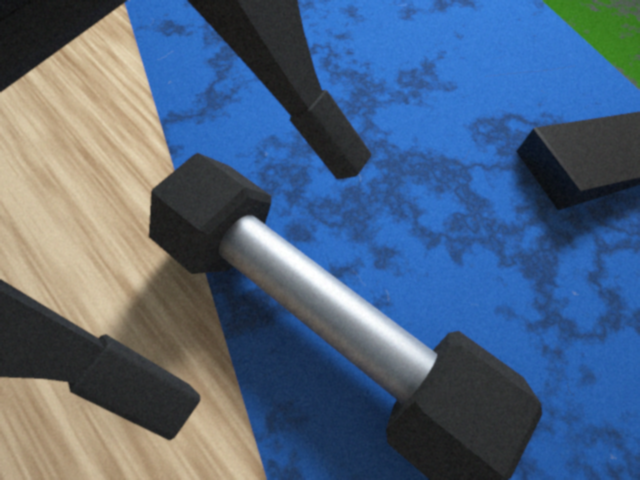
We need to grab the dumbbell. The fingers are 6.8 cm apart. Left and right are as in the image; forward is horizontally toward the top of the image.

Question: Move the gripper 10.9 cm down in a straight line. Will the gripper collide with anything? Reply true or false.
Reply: true
